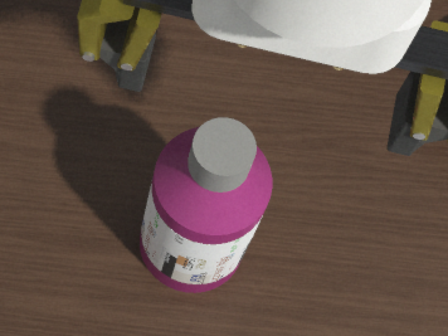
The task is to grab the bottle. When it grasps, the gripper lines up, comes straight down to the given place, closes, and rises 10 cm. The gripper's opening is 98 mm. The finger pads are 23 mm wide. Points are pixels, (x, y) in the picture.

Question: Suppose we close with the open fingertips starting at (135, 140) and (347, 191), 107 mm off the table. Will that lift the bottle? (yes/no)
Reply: yes
